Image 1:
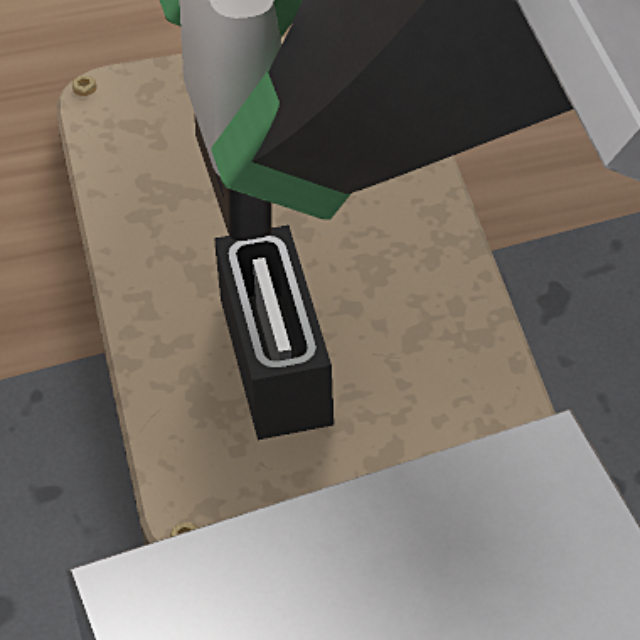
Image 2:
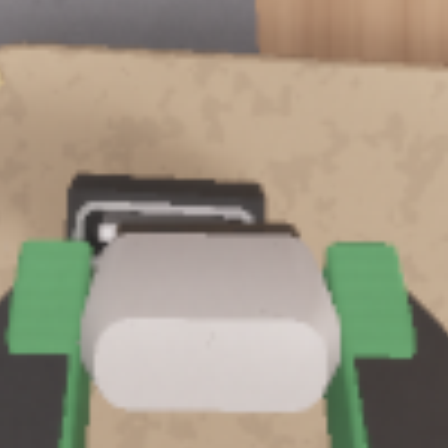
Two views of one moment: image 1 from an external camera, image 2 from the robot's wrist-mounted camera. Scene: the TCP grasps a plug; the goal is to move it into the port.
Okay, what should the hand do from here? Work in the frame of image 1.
Tilt the plug's back end 2.8° left, pivoting on its tip. Twist it 2.5° clockwise, as seen from its back end. Shift the plug 3.9 mm right and 4.5 mm towards the camera. Then slide it straight in.
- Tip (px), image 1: (232, 181)
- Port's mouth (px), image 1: (271, 299)
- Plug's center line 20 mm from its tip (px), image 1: (230, 68)
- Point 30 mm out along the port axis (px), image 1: (259, 142)
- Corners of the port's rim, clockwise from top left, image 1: (233, 246), (275, 239), (310, 355), (266, 363)
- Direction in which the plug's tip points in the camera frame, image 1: [-0.05, 0.63, 0.77]
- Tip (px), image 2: (206, 246)
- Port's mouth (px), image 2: (165, 237)
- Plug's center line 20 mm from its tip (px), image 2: (208, 301)
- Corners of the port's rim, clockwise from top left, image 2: (84, 208), (249, 217), (247, 265), (81, 256)
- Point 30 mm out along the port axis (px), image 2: (163, 298)
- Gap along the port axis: 19.0 mm
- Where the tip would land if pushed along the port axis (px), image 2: (202, 214)
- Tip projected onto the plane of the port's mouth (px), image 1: (241, 278)
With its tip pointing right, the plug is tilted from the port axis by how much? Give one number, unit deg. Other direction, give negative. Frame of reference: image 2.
1.1
